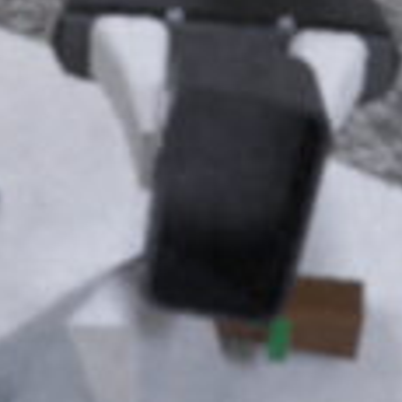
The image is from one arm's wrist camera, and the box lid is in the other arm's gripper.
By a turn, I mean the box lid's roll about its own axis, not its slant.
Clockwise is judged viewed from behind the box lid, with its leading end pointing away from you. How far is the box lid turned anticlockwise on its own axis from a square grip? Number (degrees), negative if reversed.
+5
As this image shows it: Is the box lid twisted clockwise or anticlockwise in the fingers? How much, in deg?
5° clockwise
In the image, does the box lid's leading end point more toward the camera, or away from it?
Toward
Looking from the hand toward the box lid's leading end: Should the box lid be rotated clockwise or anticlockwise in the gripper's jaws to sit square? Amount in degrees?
5° clockwise
